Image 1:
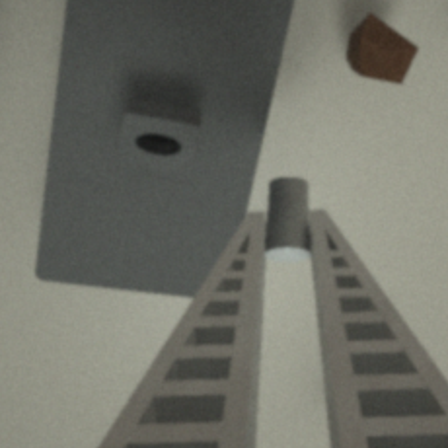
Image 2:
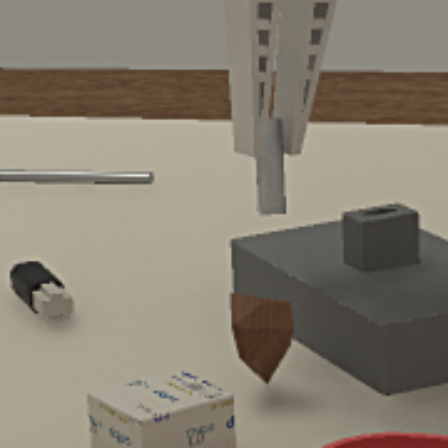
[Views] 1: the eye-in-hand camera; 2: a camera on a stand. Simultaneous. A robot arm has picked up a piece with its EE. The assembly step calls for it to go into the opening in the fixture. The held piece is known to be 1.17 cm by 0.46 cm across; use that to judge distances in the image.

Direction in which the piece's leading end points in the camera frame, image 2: [0.06, 1.00, 0.06]
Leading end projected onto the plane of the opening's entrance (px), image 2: (273, 227)
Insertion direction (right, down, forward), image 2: [0.08, 0.94, 0.32]
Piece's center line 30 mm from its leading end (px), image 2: (268, 127)
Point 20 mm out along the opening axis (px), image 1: (153, 167)
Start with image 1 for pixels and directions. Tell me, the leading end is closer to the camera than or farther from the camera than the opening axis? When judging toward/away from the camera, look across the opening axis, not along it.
Farther
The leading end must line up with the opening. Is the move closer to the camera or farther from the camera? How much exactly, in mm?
Closer, 16.1 mm
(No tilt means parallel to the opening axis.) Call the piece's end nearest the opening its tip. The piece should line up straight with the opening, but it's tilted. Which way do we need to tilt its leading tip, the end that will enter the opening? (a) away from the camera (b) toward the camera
a
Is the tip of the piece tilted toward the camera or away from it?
toward
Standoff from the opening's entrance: 4.7 mm
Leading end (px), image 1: (288, 183)
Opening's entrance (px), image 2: (380, 212)
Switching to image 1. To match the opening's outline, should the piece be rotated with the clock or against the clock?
with
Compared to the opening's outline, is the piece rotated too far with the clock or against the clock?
against
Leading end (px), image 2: (272, 214)
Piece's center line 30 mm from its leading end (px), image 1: (287, 247)
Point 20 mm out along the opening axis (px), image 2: (378, 156)
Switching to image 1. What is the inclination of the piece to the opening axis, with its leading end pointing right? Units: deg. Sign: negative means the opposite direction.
10
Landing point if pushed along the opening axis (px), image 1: (286, 177)
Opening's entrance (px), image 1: (158, 144)
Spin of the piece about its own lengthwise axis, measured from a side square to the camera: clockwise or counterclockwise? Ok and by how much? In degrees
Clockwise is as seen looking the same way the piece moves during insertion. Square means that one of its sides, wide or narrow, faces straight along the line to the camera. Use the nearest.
Counterclockwise, 1°
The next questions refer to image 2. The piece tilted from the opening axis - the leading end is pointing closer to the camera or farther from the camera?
Closer
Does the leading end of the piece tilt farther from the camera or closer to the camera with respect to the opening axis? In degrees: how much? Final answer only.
Closer, 15°
